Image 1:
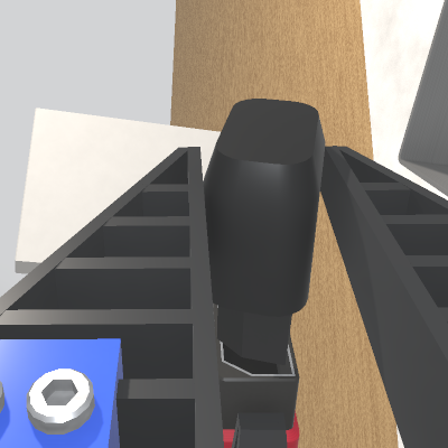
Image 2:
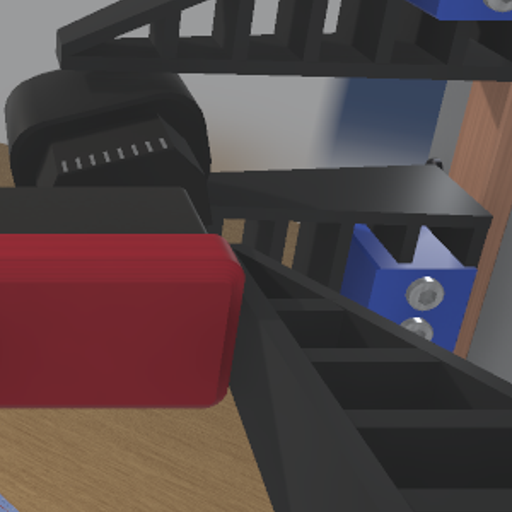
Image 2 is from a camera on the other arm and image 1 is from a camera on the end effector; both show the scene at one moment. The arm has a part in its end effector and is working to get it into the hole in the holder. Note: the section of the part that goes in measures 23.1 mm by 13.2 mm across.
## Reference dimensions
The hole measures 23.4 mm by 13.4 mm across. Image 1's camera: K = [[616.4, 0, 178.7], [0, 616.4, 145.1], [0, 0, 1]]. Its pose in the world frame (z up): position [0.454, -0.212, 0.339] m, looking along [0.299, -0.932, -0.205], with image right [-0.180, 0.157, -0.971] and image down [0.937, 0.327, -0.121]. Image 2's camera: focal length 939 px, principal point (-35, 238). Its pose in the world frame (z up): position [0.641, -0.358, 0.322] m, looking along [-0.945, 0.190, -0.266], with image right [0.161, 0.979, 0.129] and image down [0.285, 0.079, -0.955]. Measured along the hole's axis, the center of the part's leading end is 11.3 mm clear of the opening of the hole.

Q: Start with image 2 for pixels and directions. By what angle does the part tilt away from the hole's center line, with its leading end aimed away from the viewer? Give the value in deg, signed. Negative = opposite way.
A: 1
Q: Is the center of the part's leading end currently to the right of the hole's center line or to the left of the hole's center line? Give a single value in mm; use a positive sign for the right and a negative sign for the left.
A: 7
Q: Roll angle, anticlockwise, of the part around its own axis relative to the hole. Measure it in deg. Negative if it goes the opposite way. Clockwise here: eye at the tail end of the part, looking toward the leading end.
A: -15
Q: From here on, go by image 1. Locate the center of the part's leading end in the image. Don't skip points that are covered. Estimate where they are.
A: (257, 316)
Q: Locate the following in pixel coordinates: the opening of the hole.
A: (252, 331)
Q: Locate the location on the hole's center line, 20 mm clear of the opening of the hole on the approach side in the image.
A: (258, 257)
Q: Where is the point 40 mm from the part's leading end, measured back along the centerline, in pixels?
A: (269, 134)
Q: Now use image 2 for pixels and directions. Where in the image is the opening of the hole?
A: (79, 243)
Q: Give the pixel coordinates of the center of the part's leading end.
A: (124, 203)
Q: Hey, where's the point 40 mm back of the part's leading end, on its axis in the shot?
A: (90, 106)
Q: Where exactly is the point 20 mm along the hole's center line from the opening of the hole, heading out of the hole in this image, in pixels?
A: (64, 181)
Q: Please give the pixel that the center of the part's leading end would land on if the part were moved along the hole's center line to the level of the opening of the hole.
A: (137, 240)
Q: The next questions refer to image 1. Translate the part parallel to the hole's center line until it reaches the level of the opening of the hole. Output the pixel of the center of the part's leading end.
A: (254, 358)
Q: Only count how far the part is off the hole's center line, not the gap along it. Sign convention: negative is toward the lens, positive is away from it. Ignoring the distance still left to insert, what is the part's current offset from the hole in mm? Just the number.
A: -7
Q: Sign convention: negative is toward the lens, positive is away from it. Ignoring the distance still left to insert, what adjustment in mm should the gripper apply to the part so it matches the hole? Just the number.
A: 7
